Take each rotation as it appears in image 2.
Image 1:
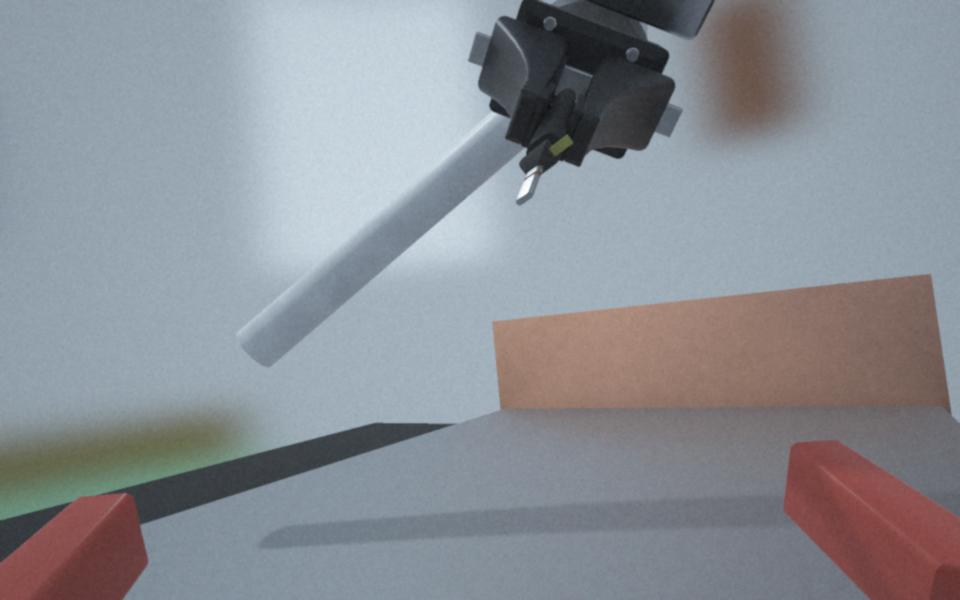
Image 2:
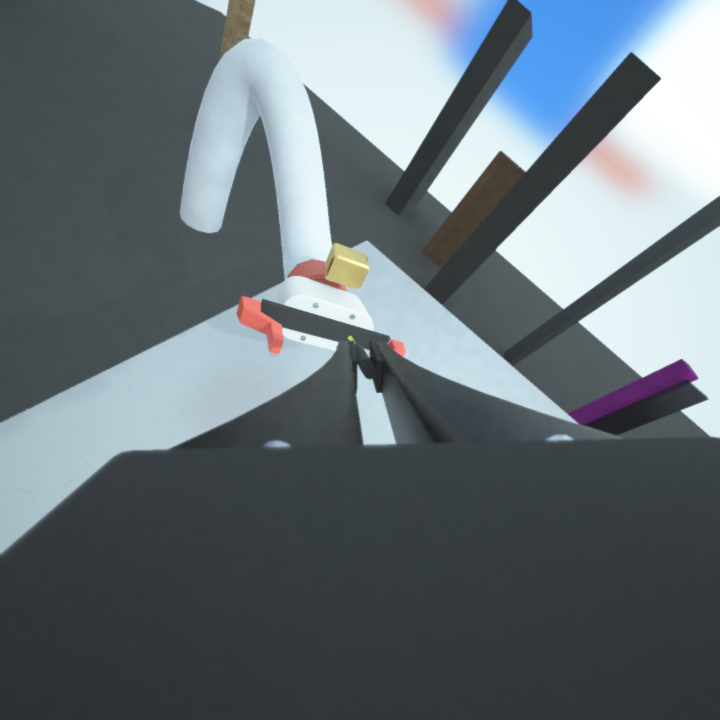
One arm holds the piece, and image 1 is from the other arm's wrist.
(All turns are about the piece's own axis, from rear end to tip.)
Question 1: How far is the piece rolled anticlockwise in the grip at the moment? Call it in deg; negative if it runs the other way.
32
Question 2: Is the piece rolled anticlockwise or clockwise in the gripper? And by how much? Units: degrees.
Anticlockwise, 32°
